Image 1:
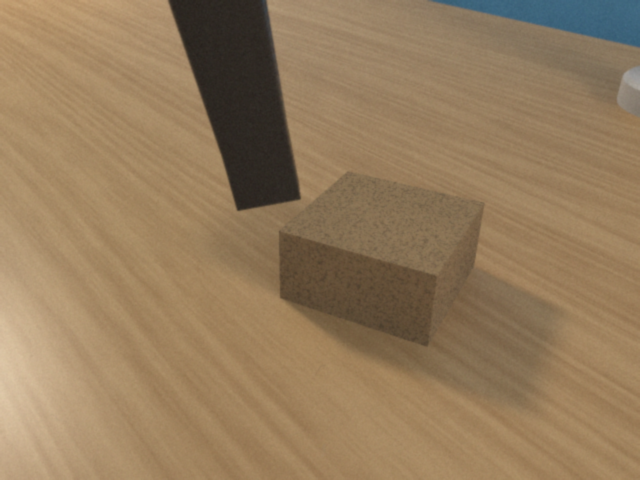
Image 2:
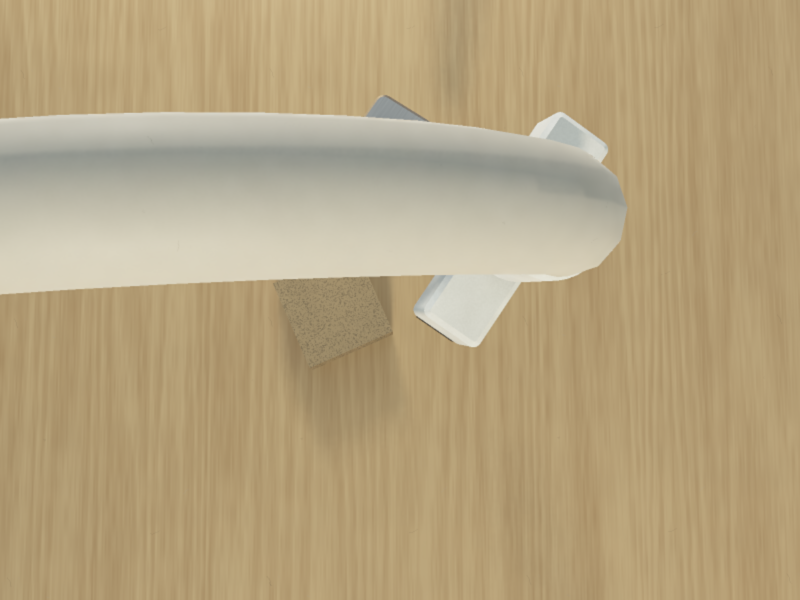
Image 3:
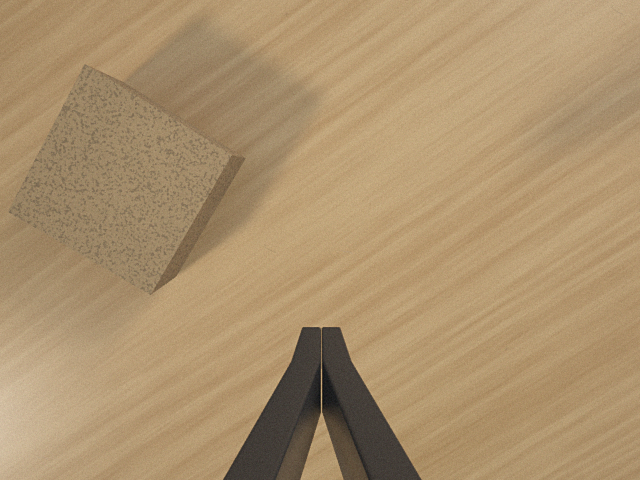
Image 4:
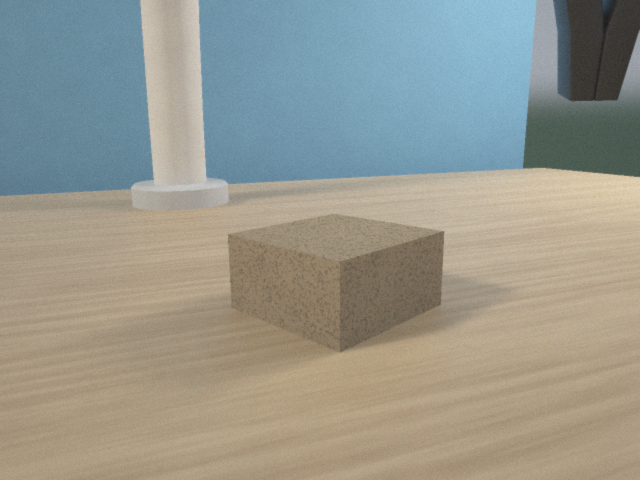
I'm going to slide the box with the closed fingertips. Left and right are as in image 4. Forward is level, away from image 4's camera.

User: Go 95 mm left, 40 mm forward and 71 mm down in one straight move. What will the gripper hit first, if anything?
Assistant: The box
